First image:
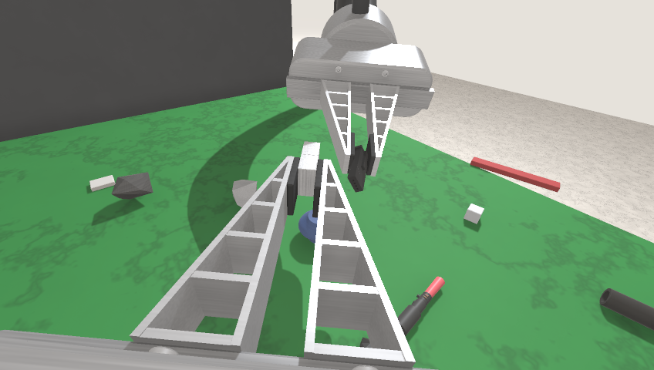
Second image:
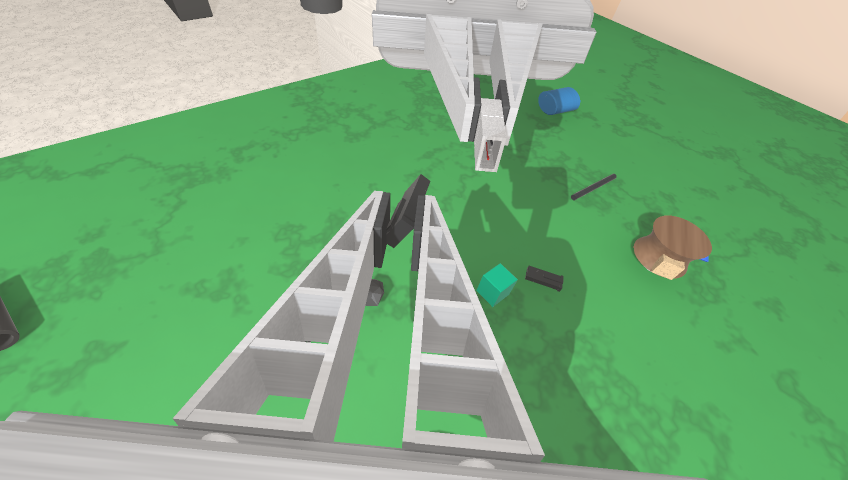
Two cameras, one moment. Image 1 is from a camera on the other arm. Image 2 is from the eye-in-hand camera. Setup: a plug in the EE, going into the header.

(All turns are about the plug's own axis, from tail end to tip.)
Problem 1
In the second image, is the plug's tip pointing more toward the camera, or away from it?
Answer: away
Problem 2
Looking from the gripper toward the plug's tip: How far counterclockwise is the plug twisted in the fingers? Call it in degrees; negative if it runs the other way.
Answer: -31
